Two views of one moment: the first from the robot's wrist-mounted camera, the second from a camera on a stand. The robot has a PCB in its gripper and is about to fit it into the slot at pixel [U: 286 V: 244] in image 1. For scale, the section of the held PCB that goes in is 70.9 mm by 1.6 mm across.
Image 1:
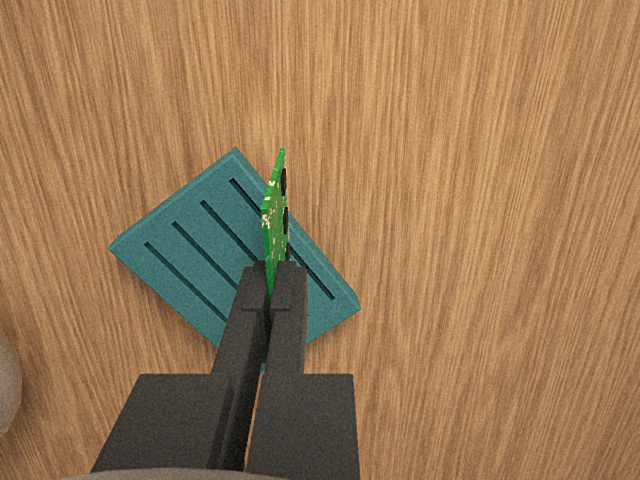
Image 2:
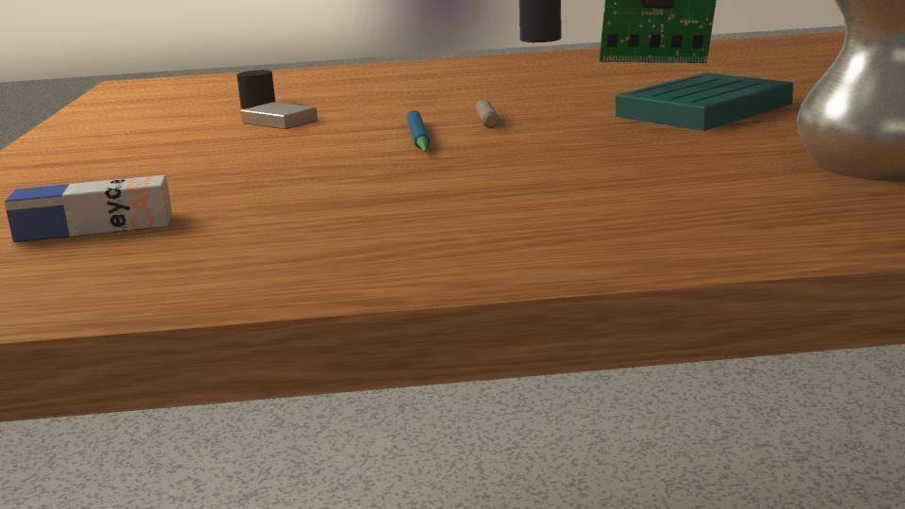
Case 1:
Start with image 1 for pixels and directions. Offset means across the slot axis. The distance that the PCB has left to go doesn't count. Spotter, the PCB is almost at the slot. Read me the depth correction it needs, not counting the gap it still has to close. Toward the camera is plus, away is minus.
-9.9 mm

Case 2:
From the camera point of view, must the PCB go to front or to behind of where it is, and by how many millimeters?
To behind, 9.9 mm

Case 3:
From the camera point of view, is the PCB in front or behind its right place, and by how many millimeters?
In front, 9.9 mm

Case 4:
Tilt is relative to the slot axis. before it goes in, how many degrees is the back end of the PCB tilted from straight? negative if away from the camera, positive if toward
-5°

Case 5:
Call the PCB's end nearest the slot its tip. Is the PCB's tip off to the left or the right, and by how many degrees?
The right, 6°

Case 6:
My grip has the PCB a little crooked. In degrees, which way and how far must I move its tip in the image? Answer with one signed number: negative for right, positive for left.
6°

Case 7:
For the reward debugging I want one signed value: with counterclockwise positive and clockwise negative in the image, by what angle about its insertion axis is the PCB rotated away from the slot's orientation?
-35°

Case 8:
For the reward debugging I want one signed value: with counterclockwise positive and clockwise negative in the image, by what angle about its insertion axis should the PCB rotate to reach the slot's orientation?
35°
